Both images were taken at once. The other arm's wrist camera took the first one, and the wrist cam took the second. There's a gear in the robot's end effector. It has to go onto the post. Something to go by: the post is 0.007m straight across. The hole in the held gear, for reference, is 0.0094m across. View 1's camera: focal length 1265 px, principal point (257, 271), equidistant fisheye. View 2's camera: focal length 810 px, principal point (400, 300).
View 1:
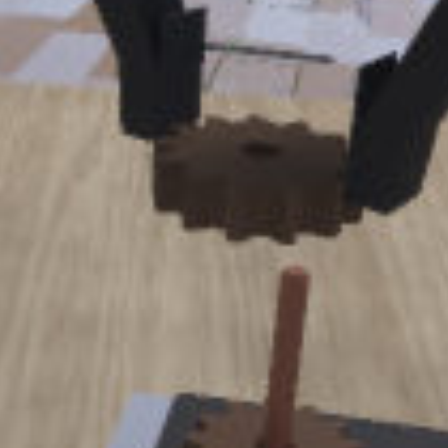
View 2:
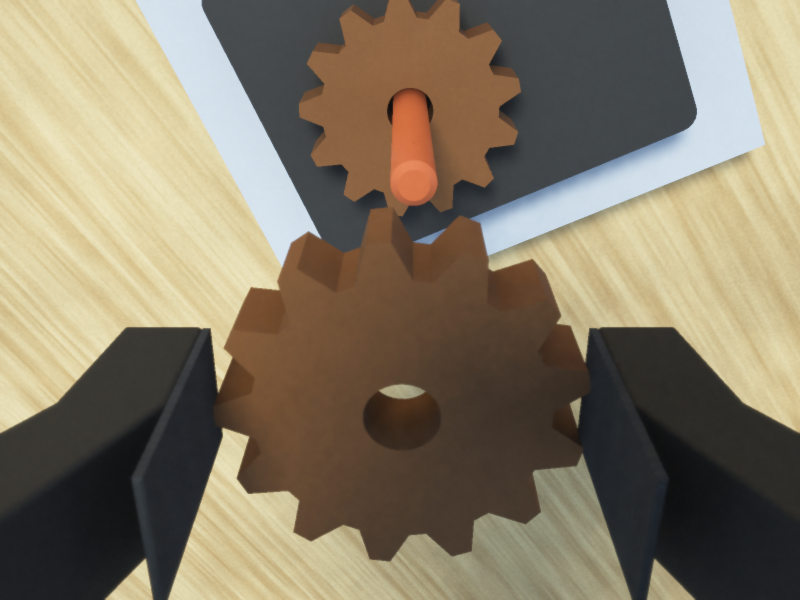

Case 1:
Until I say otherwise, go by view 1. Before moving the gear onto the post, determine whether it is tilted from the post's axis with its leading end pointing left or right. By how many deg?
1° right
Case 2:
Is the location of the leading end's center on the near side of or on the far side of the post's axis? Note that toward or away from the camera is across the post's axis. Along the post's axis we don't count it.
near side
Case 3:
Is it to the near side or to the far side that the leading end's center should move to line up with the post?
far side
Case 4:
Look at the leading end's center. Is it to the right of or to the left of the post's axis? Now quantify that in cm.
1.00 cm left
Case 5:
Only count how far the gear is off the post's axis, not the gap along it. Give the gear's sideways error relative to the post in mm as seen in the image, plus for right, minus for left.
-10.0 mm
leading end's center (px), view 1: (257, 201)
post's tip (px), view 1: (295, 270)
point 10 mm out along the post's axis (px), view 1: (300, 230)
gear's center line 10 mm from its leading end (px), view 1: (260, 157)
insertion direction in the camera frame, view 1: [-0.09, 0.89, 0.44]
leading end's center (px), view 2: (402, 368)
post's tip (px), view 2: (414, 185)
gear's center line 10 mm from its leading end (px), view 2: (402, 410)
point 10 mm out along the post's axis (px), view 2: (415, 207)
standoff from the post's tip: 2.25 cm
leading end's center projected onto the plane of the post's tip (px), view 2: (402, 295)
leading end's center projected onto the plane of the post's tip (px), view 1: (247, 295)
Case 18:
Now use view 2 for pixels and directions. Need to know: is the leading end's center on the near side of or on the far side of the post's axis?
far side
